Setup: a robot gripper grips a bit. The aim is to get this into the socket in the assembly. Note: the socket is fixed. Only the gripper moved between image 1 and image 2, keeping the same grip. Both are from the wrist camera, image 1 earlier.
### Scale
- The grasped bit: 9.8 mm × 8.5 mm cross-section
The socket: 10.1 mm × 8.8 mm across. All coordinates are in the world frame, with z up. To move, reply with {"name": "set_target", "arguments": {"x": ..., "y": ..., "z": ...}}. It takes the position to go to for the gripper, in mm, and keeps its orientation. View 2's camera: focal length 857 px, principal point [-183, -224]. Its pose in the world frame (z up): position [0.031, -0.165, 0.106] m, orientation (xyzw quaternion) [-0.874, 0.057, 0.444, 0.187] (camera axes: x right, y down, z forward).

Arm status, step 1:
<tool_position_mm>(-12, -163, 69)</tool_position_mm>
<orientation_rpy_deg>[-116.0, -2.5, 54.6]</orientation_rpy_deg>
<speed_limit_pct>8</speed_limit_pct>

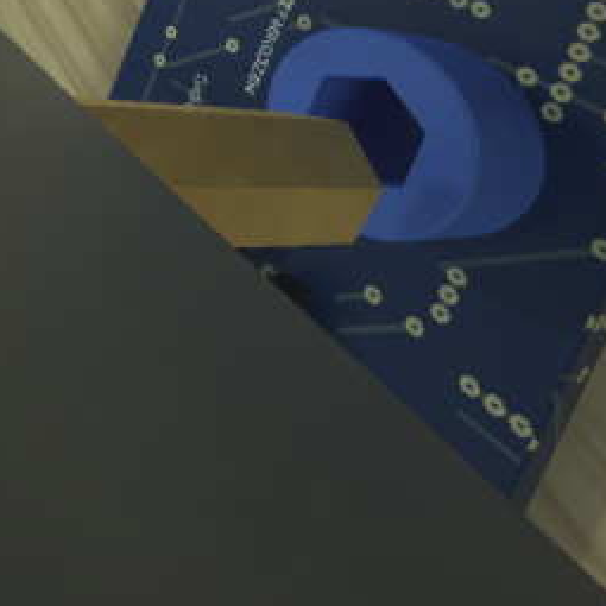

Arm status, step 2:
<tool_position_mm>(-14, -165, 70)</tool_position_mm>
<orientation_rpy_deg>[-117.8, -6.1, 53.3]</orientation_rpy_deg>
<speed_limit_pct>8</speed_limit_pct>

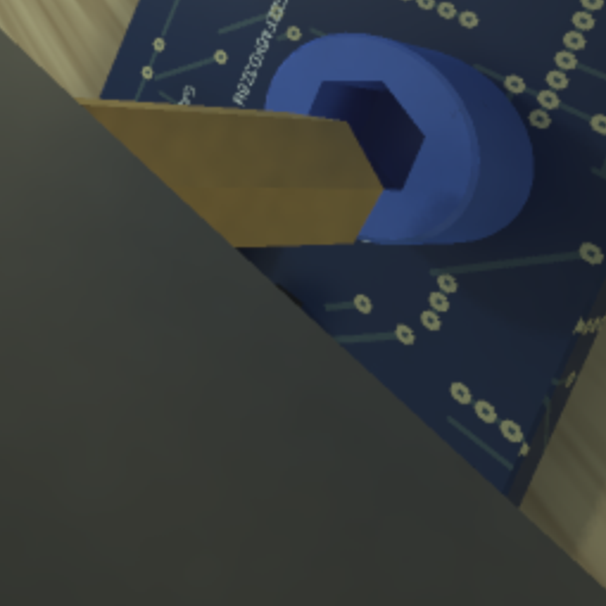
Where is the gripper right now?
(-14, -165, 70)

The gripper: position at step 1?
(-12, -163, 69)

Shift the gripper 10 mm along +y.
{"name": "set_target", "arguments": {"x": -14, "y": -155, "z": 70}}

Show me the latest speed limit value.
8%
